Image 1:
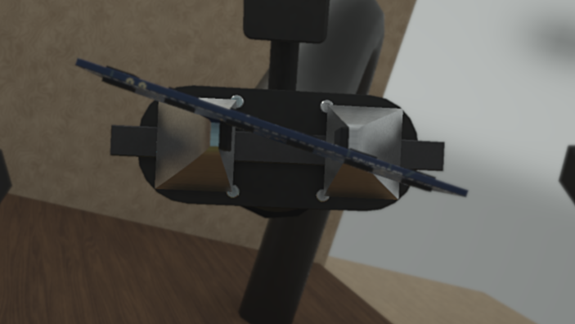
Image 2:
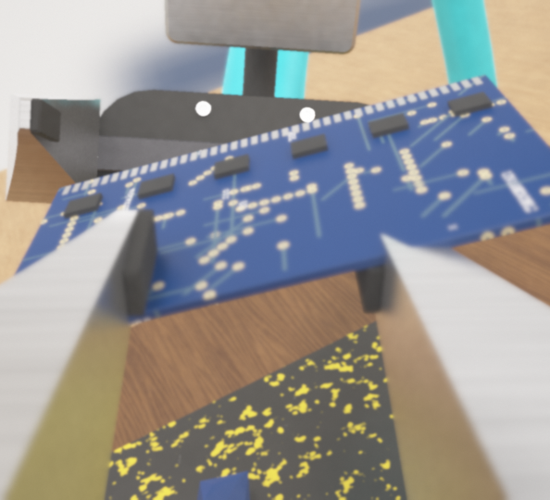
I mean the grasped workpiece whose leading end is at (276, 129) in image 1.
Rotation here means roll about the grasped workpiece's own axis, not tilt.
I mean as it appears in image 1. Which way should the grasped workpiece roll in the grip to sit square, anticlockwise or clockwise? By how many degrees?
15.8 degrees anticlockwise

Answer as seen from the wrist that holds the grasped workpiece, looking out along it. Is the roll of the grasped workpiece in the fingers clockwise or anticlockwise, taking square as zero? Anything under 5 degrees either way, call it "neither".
anticlockwise

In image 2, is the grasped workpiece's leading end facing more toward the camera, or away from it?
away
